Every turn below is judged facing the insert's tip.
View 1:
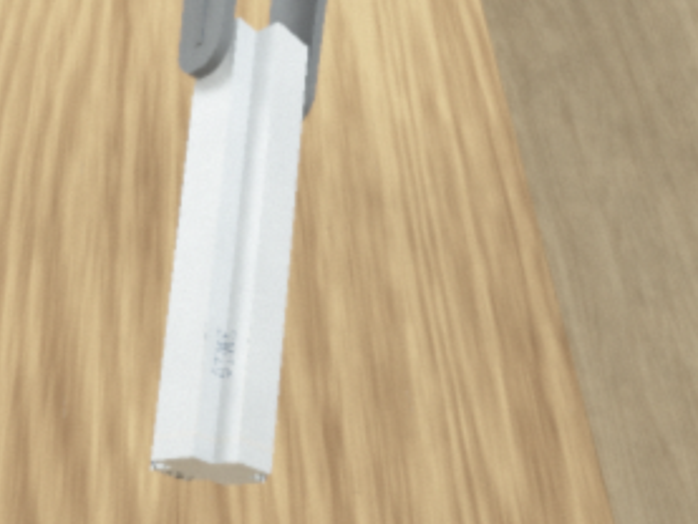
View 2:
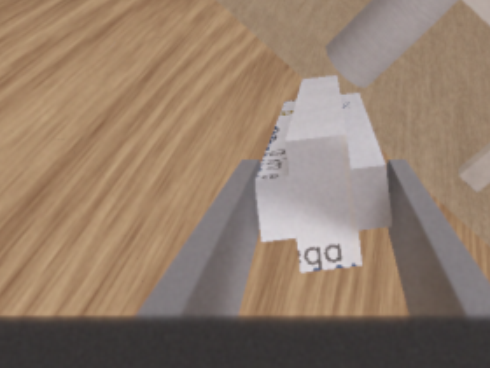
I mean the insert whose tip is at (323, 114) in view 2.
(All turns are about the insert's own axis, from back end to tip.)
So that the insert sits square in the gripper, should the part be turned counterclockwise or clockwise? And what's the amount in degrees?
7° counterclockwise

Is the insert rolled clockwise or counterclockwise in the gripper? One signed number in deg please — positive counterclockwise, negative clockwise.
-7

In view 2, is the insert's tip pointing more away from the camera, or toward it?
Away
